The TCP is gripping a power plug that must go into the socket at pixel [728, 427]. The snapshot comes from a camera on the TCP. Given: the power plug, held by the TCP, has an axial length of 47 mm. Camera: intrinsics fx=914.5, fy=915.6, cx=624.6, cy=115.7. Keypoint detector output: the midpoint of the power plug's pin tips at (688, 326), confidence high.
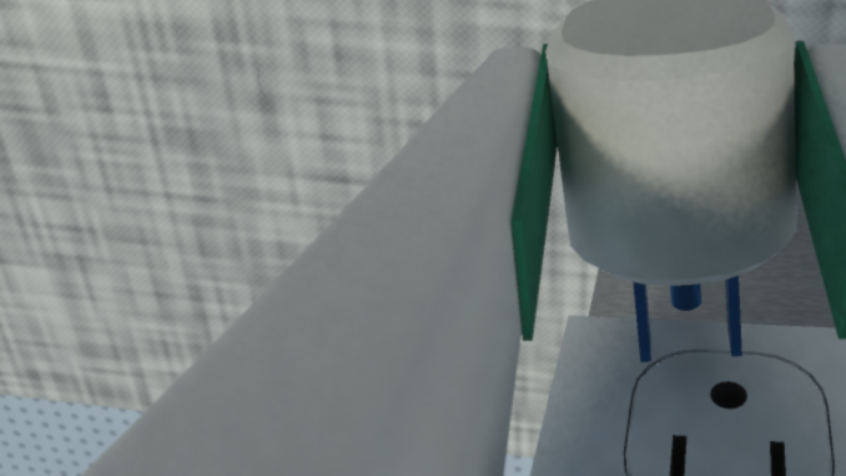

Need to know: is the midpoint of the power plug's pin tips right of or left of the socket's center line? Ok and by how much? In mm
5.8 mm left
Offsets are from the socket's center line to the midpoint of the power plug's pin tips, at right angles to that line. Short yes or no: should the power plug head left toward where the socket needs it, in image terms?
No
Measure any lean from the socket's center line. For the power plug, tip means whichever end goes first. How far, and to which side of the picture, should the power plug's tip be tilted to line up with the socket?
4° to the left
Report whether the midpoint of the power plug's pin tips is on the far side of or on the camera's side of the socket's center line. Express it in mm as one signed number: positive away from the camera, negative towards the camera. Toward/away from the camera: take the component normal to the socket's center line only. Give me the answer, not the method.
16.3
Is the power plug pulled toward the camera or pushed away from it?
pushed
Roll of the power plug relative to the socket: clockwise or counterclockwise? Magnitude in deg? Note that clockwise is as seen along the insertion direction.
6° counterclockwise
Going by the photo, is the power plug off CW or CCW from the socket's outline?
It's off 6° CCW.
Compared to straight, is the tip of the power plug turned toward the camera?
Yes
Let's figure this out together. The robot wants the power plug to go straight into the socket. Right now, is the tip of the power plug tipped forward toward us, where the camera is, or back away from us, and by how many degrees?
Forward toward us, 7 degrees.
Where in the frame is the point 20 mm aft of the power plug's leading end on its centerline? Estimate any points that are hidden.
(680, 205)
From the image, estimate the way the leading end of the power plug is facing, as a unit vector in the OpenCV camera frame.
[0.08, 0.93, 0.36]
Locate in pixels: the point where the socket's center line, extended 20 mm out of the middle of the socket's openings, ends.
(731, 311)
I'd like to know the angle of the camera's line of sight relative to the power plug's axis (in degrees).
55
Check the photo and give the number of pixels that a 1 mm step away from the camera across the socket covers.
5.8
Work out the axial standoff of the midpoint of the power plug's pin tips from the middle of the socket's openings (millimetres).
2.9
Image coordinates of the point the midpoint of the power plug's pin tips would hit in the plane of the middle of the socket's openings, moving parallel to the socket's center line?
(688, 341)
